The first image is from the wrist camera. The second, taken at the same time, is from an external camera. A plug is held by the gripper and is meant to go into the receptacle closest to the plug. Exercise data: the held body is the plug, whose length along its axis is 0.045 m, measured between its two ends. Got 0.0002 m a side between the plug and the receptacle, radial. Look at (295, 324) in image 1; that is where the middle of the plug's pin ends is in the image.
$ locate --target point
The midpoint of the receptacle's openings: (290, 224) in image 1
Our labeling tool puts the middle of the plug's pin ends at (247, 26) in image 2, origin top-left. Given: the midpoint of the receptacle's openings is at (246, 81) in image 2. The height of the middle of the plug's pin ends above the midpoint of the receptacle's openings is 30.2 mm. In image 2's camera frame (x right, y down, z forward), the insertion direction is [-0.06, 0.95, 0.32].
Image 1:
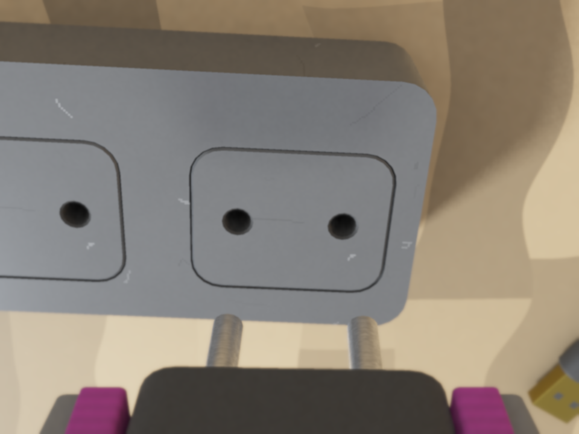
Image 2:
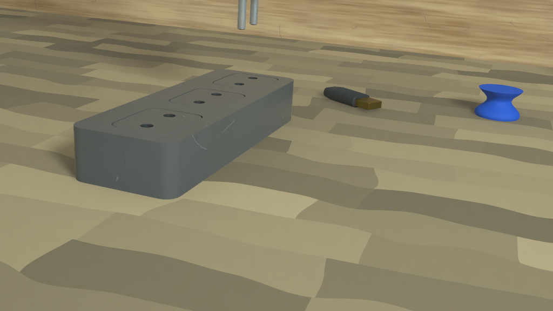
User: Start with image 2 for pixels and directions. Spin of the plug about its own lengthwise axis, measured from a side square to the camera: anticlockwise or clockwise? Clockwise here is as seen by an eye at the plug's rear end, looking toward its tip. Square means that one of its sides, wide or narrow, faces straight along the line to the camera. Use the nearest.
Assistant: clockwise

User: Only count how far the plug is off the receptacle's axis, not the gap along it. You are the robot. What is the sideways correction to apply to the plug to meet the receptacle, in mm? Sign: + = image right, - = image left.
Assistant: +0.6 mm

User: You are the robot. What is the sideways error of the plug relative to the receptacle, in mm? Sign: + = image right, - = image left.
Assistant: -0.6 mm

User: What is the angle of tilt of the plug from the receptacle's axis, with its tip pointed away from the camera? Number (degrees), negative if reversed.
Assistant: 2

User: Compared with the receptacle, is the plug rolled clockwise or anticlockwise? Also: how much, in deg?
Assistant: anticlockwise, 3 deg

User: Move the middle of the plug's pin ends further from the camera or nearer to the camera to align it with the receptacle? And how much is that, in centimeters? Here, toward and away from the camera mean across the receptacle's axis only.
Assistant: nearer, 0.09 cm

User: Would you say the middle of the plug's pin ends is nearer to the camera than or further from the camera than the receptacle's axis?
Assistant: further

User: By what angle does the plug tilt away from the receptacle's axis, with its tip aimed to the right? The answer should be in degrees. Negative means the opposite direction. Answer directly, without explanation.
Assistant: 0

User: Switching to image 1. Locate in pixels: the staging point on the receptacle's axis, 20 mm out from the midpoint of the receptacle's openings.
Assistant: (290, 288)

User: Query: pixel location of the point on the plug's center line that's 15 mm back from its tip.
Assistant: (292, 401)

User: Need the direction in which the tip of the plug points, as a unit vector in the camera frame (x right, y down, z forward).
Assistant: [0.02, -0.50, 0.87]

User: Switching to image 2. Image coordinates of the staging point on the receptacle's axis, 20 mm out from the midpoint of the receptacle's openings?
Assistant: (247, 45)

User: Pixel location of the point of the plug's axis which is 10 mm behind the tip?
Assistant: (248, 8)

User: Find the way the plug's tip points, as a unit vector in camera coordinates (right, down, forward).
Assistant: [-0.06, 0.94, 0.35]

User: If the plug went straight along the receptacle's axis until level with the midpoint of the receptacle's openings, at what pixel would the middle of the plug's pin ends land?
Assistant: (245, 80)

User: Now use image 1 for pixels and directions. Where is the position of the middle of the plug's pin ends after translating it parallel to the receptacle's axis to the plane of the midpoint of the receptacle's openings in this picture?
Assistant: (293, 219)

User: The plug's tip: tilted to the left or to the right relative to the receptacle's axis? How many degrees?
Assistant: right, 1 deg
